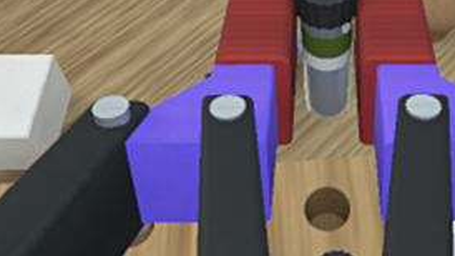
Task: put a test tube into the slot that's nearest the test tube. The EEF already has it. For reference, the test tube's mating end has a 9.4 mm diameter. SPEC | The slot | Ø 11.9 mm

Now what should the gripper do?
Move the test tube 0.0048 m closer to the camera. Then push it straight in.
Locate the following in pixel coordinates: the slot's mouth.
(327, 208)
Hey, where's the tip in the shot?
(328, 103)
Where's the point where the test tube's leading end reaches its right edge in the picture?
(348, 103)
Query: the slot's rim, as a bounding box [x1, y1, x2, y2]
[304, 186, 350, 230]
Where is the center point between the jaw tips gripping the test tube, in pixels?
(325, 16)
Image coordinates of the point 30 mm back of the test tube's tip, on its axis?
(326, 14)
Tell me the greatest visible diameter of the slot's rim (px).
46 px
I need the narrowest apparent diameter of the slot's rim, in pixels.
44 px
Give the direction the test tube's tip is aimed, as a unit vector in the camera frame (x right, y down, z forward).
[0.00, 0.63, 0.78]
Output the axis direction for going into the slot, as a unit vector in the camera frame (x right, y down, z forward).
[-0.01, 0.62, 0.78]
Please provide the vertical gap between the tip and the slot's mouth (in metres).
0.0430 m
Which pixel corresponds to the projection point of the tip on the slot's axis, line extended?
(327, 123)
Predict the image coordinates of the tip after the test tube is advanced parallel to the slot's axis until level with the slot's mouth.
(328, 190)
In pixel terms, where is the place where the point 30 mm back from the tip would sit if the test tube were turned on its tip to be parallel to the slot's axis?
(328, 15)
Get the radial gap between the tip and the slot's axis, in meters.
0.0048 m
